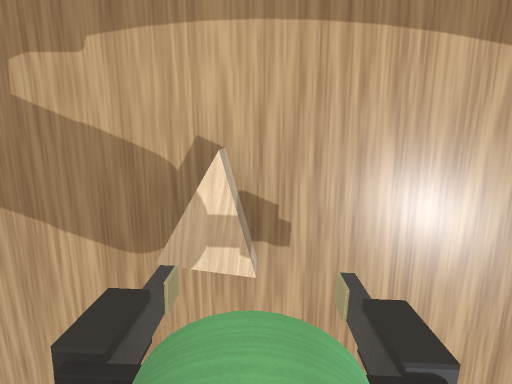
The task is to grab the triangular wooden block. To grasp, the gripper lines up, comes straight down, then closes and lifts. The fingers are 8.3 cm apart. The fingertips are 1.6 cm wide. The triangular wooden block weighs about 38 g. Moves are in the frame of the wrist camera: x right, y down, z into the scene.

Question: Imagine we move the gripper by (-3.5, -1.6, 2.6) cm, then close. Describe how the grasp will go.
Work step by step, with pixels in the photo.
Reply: Open fingertips: (132, 241) and (266, 247)
Their height above the table: 2.0 cm
Way in: clear.
The fingers overlap it by 0.8 cm from their tips.
Width at the pads: 5.6 cm
Once gripped, the pads press on it about 25° from head-on.
Weight: about 38 g
Center of mass: (213, 225), 1.1 cm horizontally from the middle of where it's gripped
The pads can hold that.
Answer: It's held firmly, and lifts cleanly.

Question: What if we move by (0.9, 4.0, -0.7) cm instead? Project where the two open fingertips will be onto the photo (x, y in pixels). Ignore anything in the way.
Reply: (193, 363) and (357, 370)

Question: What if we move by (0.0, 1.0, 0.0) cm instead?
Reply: (178, 298) and (335, 305)
